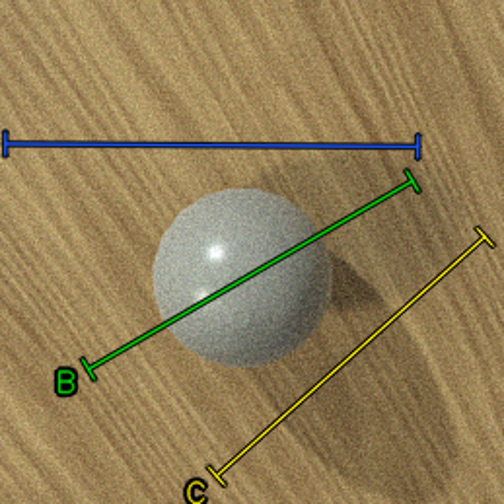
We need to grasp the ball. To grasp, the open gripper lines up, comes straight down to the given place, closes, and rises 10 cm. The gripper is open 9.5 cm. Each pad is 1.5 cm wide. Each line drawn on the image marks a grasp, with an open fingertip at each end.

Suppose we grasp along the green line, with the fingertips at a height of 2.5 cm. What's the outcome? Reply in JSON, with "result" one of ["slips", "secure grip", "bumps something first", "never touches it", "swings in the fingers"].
{"result": "secure grip"}
